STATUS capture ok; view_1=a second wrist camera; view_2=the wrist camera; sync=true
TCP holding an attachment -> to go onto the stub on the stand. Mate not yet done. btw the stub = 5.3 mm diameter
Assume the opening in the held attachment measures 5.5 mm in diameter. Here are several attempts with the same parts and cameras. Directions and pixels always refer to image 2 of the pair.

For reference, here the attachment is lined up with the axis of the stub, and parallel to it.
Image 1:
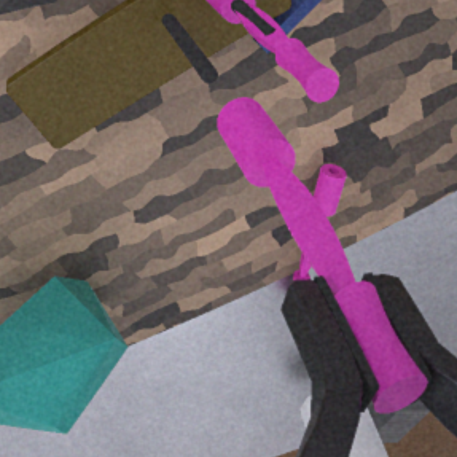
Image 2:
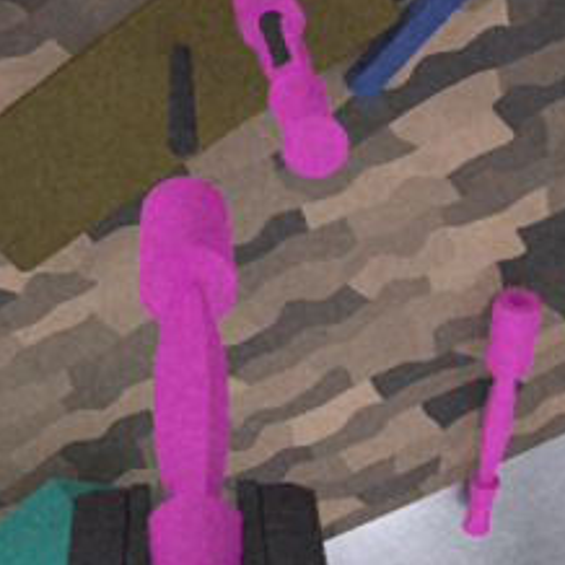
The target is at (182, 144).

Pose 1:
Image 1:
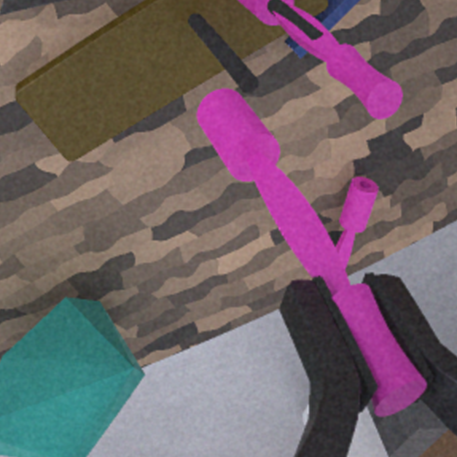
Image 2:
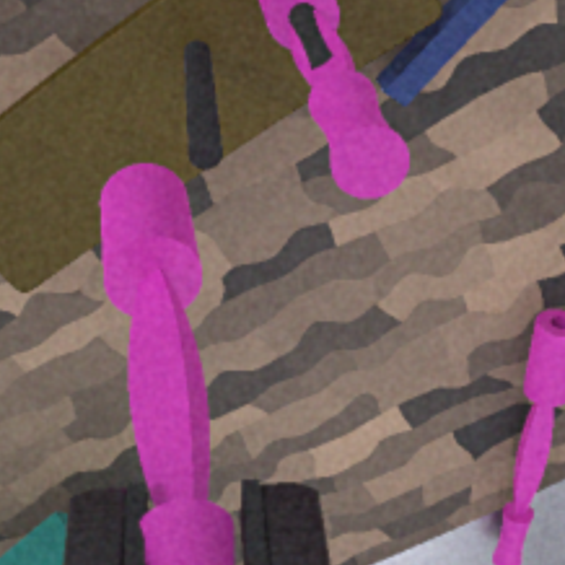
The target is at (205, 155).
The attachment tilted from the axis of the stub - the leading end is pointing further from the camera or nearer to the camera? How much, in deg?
2° nearer
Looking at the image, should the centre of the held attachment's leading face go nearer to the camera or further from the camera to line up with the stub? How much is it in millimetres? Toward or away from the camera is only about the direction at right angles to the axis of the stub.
4.8 mm nearer
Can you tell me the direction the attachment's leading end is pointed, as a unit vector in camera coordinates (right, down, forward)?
[-0.11, -0.66, 0.75]

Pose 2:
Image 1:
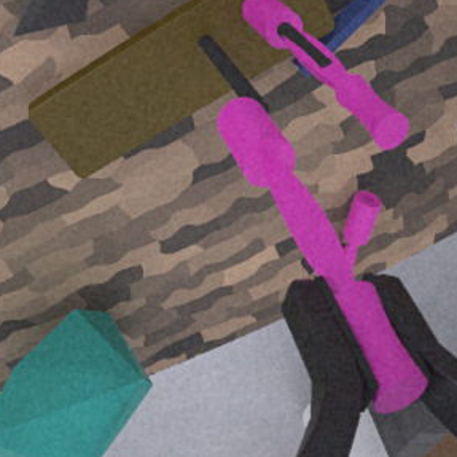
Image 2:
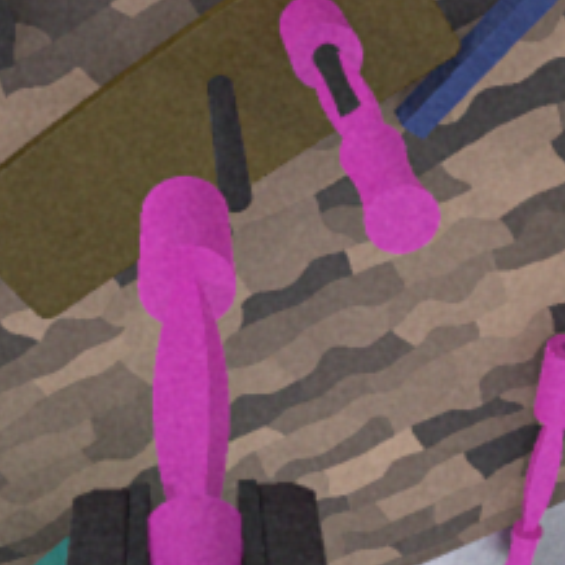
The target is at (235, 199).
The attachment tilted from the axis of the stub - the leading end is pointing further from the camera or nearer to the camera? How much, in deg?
0°
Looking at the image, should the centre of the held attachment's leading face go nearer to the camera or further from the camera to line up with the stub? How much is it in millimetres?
0.8 mm further
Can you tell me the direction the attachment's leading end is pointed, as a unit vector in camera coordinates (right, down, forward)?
[-0.03, -0.63, 0.78]

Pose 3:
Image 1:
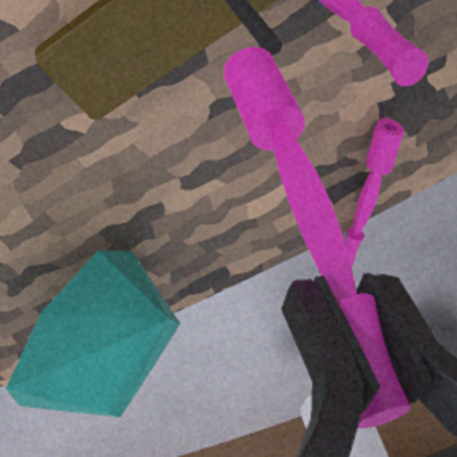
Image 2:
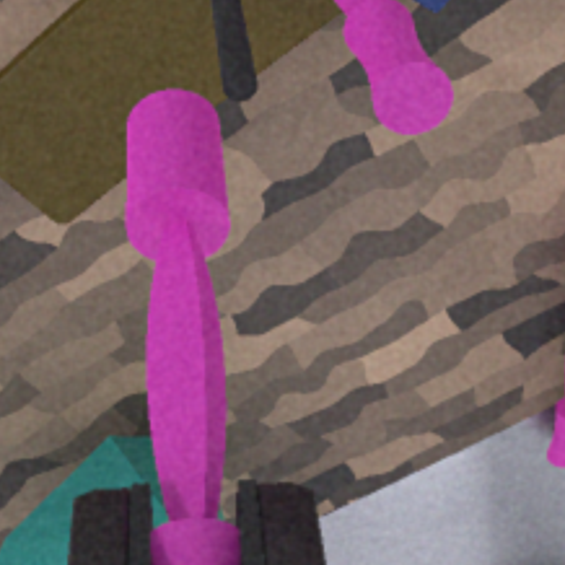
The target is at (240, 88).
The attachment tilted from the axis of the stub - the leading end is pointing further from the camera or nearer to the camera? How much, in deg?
8° nearer
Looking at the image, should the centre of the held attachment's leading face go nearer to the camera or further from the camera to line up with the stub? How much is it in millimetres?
0.6 mm nearer
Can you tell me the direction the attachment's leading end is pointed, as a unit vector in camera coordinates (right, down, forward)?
[-0.05, -0.81, 0.59]
